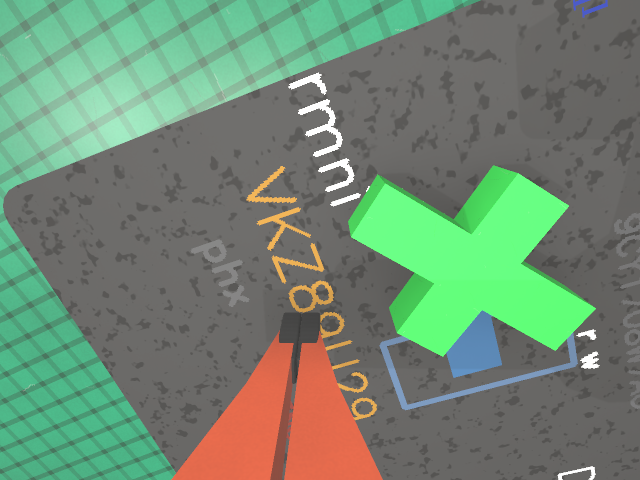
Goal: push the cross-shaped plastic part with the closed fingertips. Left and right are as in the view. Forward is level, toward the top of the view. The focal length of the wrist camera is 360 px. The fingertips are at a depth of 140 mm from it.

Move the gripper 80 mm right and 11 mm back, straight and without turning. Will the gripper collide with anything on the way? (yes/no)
yes

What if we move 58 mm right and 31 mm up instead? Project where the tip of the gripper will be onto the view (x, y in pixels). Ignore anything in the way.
(484, 380)
